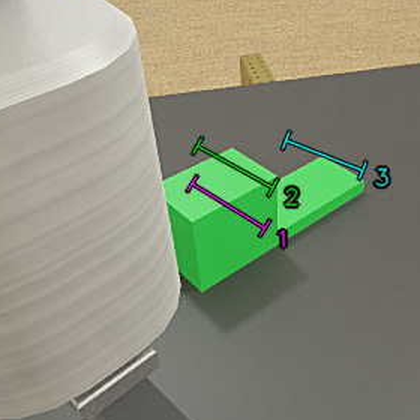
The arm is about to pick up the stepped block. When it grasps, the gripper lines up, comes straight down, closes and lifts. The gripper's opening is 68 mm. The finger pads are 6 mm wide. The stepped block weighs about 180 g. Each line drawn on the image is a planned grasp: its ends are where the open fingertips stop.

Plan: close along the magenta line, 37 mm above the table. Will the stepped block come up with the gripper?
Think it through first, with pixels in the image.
Open fingertips: (192, 183) and (264, 228)
Way in: clear.
The fingers overlap it by 20 mm from their tips.
Width at the pads: 44 mm
Once gripped, the pads press on it head-on.
Weight: about 180 g
Center of mass: (236, 213), 9 mm horizontally from the middle of where it's gripped
The pads can hold that.
Answer: Yes
